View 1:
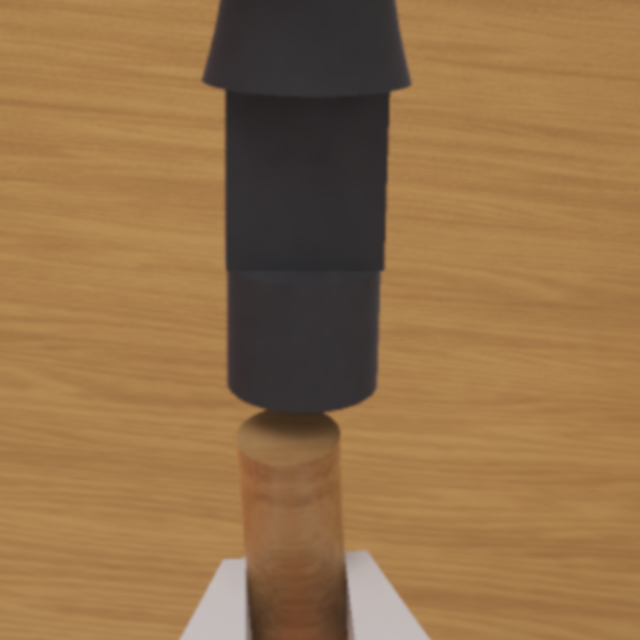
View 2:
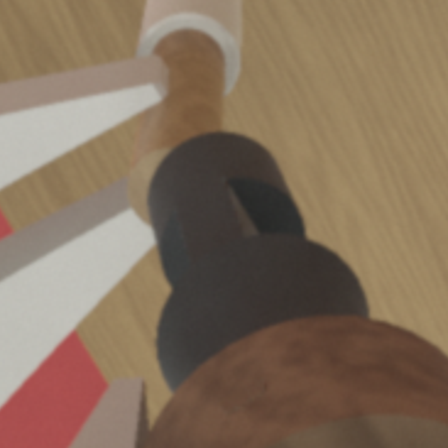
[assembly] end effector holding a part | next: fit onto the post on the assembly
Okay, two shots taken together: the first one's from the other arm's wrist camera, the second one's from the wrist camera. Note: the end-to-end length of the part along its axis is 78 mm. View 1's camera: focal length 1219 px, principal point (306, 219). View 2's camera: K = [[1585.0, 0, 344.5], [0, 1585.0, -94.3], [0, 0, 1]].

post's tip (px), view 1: (288, 434)
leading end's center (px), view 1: (302, 384)
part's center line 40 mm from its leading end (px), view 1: (307, 37)
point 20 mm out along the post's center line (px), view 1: (278, 275)
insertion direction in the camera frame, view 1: [0.04, 0.92, 0.40]
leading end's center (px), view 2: (216, 195)
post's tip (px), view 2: (173, 190)
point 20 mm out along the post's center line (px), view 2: (165, 264)
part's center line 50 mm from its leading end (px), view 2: (290, 408)
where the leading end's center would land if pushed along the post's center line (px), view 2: (216, 184)
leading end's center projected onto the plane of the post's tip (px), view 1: (303, 408)
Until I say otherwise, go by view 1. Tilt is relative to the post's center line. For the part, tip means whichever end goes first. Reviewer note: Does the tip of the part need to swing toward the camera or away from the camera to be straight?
The tip needs to swing 9° away from the camera.
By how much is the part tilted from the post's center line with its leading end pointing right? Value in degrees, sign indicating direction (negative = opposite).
-4
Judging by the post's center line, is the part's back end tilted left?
no
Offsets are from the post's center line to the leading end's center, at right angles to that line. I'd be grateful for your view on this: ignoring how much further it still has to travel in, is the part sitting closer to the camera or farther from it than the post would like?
farther
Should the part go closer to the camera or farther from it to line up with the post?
Closer
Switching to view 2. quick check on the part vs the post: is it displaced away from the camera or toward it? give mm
toward the camera, 1.3 mm
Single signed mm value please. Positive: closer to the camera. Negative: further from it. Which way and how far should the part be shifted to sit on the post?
-1.3
